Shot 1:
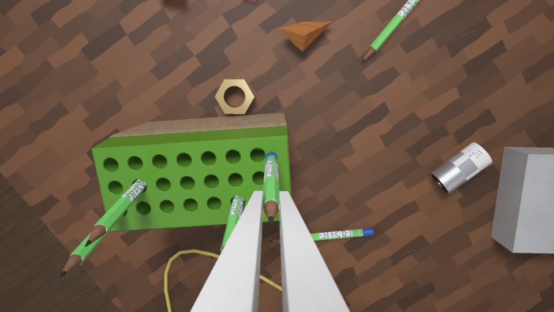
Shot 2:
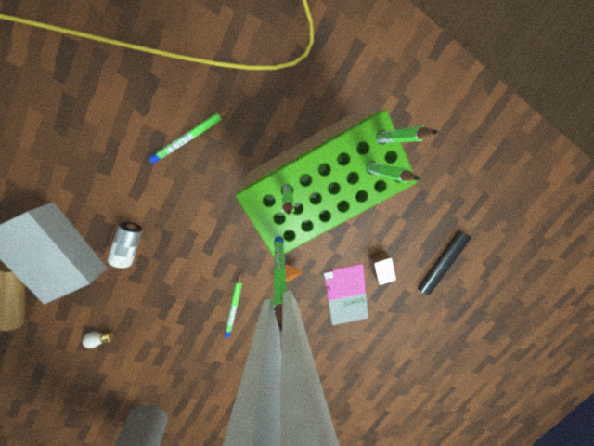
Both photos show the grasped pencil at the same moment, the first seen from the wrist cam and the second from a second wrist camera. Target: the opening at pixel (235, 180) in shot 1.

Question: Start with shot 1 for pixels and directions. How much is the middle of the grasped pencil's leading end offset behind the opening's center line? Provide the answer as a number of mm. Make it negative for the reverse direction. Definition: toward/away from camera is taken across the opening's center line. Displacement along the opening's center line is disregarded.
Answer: -21
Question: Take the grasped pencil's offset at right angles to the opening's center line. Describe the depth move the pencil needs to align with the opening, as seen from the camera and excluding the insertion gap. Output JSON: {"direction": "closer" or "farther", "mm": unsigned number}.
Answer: {"direction": "farther", "mm": 21}
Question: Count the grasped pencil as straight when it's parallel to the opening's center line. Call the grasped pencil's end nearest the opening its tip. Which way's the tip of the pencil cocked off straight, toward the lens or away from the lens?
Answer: Away
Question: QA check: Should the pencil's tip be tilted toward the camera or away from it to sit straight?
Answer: The tip should be tilted 4° toward the camera.
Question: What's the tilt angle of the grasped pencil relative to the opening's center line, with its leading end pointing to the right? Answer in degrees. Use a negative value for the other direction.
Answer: 1
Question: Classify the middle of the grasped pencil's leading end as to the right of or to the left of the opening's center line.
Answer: right
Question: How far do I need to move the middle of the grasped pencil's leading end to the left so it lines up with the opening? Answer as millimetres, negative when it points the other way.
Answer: 22
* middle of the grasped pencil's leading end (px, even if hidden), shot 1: (271, 157)
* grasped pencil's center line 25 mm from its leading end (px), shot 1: (271, 166)
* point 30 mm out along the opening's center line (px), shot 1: (231, 197)
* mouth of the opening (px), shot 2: (297, 208)
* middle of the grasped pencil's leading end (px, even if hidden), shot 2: (278, 240)
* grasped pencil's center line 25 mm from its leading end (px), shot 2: (279, 252)
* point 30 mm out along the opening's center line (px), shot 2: (299, 217)
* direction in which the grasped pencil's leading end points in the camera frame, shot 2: [-0.08, -0.32, 0.94]
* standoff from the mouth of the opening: 1 mm
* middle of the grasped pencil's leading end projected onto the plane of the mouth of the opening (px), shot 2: (278, 239)
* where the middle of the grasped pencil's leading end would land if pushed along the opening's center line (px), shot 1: (271, 156)
